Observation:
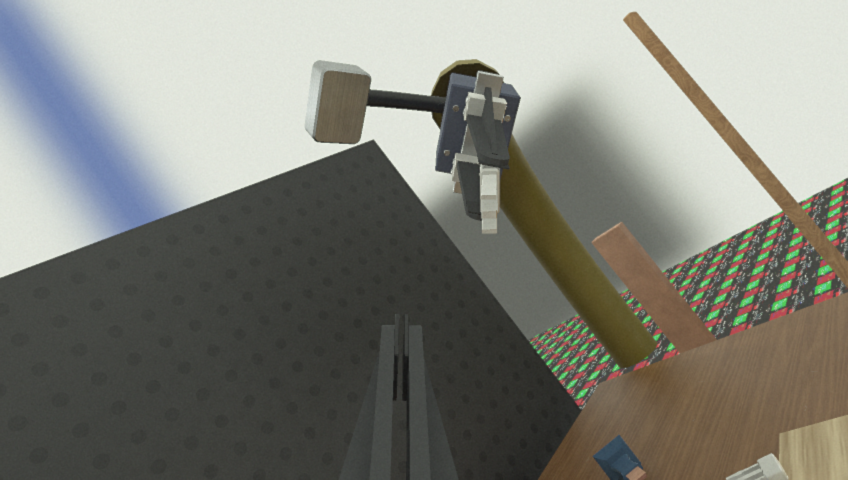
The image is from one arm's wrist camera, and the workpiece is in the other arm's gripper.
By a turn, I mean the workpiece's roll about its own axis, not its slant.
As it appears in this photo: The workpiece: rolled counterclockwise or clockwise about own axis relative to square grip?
counterclockwise
